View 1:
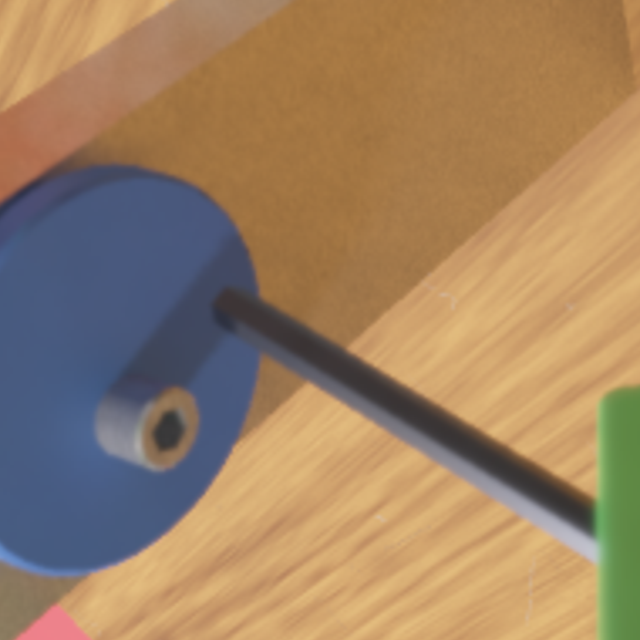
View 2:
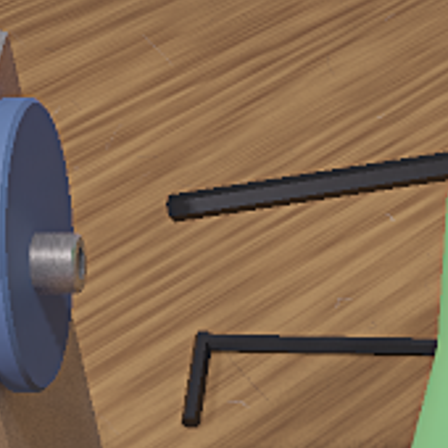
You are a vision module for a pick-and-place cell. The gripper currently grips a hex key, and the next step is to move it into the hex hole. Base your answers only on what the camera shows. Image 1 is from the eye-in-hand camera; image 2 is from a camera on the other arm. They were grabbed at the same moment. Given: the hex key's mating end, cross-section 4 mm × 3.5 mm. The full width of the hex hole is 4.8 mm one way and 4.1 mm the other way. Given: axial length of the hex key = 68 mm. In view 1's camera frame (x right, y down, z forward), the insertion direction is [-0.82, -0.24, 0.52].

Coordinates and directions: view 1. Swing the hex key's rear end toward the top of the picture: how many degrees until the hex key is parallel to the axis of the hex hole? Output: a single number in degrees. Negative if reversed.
10
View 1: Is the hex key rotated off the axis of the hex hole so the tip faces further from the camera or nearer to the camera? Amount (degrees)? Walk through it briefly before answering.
If it were straight, the hex key would be seen about 48° from end-on
It's seen about 41° from end-on
Its rear end leans 48 - 41 = 7° nearer to the camera, so its tip points further from the camera
So: 7° further
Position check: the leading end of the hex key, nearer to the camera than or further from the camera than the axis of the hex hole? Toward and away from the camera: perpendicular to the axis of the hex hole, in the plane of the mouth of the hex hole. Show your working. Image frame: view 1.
View 1: tip at (227, 304), hex hole at (170, 430)
View 2: tip at (170, 208), hex hole at (80, 263)
Let g be the gap along the axis, d the offset away from view 1's camera, and s the offset downward in view 1
s ≈ -12.5 mm
In view 1 it looks 0.6 mm out along the axis: 0.74 g + 0.67 d + 0.03 s = 0.6
In view 2 it looks -7.9 mm across the axis (down is positive): 0.99 d - 0.11 s = -7.9
Solving: g = 9.8 mm, d = -9.4 mm
So: Nearer
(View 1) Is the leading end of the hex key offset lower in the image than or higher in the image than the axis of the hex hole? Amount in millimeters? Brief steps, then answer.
Tip at (227, 304), hex hole at (170, 430)
Gap along the axis ≈ 9.9 mm
Pushed straight in, it lands at (149, 279)
Its miss has a component of 135.4 px toward the top of the picture
Scale that way ≈ 10.83 px/mm
Offset = 135.4 / 10.83 = 12.5 mm
So: 12.5 mm higher
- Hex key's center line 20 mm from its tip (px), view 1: (366, 389)
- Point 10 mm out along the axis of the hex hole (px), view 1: (247, 458)
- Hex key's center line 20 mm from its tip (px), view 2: (305, 187)
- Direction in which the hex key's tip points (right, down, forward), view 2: [-0.98, 0.13, 0.12]
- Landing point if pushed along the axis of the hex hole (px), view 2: (100, 208)
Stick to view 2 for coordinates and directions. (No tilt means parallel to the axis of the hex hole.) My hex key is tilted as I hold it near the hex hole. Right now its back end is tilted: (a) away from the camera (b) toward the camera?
b
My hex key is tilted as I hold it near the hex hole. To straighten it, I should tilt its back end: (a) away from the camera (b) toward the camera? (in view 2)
a
